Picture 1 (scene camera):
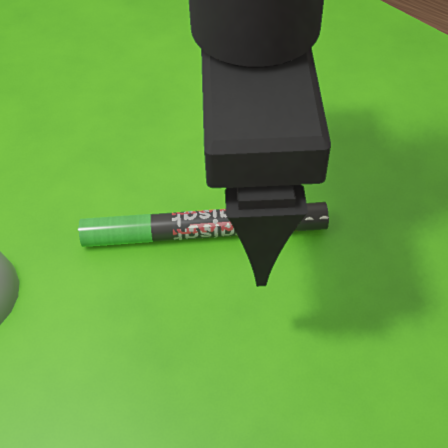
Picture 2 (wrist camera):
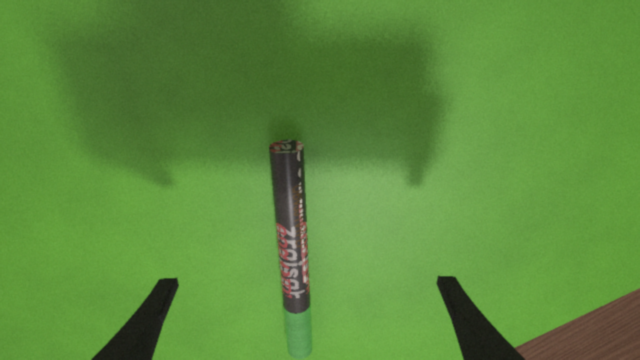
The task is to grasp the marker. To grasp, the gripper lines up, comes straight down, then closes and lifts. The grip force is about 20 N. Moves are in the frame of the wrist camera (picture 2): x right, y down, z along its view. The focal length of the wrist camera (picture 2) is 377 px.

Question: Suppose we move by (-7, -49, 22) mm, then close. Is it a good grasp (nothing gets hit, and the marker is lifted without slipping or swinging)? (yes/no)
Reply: yes

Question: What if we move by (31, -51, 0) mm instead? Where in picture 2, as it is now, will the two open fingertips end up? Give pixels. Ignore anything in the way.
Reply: (252, 158) and (509, 159)

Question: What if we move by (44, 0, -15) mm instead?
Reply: (278, 291) and (561, 289)

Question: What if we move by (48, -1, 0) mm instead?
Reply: (293, 279) and (549, 277)

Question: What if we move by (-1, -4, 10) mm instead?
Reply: (184, 266) and (427, 265)

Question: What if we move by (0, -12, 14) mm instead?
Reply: (189, 246) and (427, 245)
